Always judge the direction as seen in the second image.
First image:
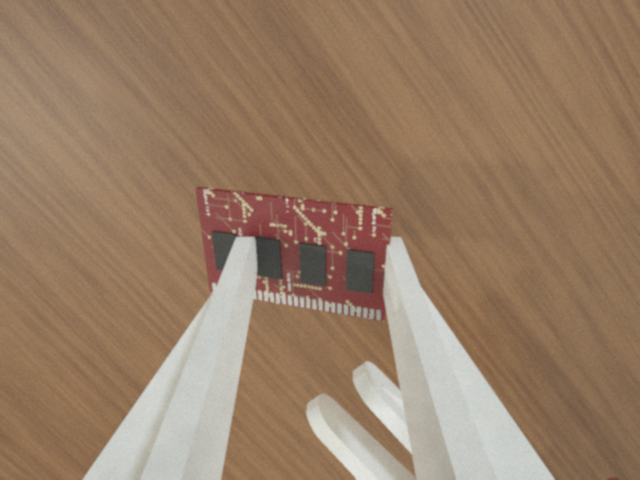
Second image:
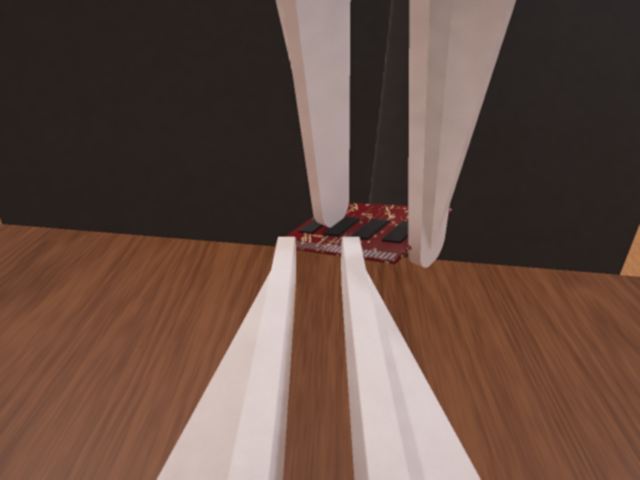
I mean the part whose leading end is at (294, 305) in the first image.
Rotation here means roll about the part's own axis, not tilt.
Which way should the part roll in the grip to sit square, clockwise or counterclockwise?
clockwise

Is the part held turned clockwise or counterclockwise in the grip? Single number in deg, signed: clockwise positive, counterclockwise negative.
-17

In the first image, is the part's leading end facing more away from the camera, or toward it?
away
